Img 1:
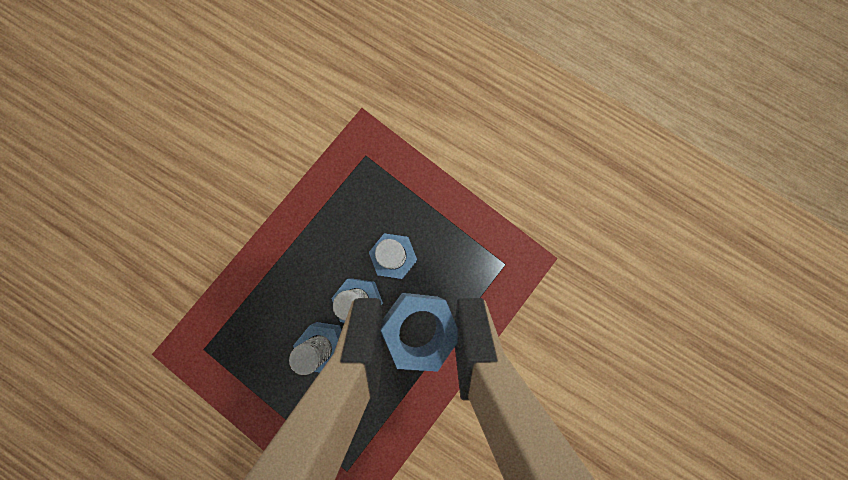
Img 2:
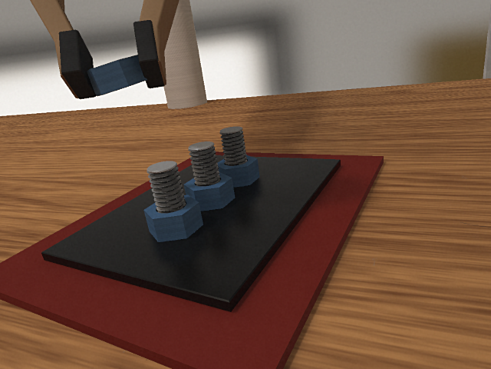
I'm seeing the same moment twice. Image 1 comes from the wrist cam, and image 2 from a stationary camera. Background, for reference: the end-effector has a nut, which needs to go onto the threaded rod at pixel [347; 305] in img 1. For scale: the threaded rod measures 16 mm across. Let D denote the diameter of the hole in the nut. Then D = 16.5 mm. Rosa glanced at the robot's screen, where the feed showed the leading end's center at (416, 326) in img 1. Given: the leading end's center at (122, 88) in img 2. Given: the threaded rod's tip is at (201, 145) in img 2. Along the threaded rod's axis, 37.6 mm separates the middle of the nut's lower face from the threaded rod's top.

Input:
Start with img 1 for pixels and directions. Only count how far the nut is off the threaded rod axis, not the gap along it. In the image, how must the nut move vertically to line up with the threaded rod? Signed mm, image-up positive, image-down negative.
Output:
+4 mm
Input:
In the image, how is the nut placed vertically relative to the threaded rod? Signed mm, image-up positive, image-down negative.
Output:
-4 mm
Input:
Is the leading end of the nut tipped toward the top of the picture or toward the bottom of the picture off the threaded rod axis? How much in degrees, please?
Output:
2° up
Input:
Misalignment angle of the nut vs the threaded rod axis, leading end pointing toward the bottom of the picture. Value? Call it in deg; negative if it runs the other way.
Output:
-2
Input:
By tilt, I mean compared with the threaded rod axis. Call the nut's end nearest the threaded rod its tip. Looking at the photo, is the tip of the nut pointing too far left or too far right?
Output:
It's pointing too far left.
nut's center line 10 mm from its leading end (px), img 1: (420, 331)
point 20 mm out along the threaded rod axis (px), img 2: (194, 110)
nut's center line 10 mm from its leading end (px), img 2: (114, 70)
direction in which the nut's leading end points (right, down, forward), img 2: [0.29, 0.89, 0.35]
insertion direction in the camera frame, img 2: [0.13, 0.92, 0.37]
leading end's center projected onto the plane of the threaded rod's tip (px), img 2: (138, 154)
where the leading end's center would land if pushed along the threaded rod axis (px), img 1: (416, 314)
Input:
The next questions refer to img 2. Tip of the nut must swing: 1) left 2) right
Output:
1
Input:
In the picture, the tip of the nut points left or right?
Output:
right
